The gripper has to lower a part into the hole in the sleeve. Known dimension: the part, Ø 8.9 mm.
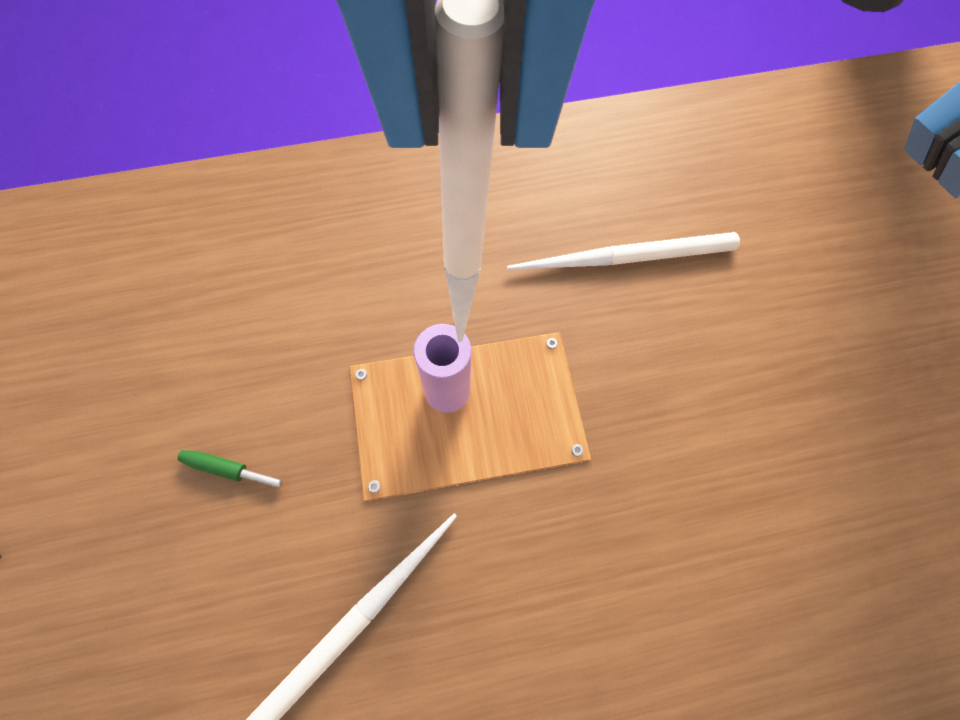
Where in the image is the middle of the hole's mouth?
(442, 350)

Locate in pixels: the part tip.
(460, 339)

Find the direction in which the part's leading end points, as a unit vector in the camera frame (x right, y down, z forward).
[-0.05, 0.32, 0.95]

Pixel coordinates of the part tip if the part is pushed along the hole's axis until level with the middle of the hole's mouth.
(460, 359)

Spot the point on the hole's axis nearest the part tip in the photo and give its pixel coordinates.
(439, 329)

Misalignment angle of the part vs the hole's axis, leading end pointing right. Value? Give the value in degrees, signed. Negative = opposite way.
-1

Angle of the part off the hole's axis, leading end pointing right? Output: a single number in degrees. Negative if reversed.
-1

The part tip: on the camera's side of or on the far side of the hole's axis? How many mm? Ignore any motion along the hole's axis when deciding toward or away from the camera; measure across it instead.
4.1 mm to the camera's side
